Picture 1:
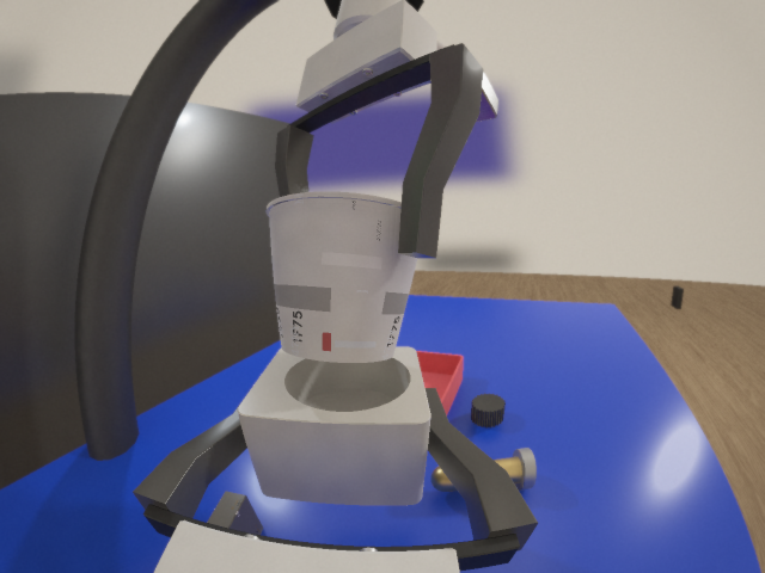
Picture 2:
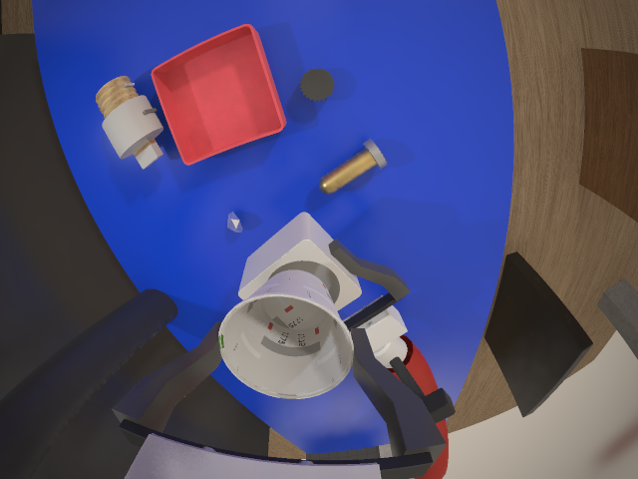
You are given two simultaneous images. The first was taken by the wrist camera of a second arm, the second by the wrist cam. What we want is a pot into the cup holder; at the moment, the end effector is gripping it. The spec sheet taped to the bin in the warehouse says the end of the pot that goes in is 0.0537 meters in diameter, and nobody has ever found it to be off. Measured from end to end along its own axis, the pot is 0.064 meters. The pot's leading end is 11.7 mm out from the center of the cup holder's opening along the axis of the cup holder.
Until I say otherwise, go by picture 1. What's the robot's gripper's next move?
Swing the pot's rear end 6° left and 14° to the near side, pivoting on its leading end. Move the pot 3.9 mm right and 4.5 mm to the near side. Then slide it straight in.
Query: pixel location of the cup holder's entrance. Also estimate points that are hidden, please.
(347, 375)
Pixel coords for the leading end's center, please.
(337, 350)
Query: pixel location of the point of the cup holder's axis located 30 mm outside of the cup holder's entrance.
(344, 316)
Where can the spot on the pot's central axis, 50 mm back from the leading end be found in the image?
(345, 246)
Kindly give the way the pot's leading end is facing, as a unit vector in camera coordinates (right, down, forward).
[-0.07, 1.00, -0.01]
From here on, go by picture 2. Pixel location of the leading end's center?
(295, 301)
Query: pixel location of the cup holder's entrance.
(302, 291)
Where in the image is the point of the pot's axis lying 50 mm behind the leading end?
(287, 340)
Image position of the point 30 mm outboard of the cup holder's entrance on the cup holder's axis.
(304, 318)
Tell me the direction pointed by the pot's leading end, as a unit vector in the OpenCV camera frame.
[0.02, -0.27, 0.96]
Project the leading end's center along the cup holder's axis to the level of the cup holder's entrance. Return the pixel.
(295, 292)
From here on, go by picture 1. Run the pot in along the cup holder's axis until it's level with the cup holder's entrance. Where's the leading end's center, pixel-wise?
(339, 371)
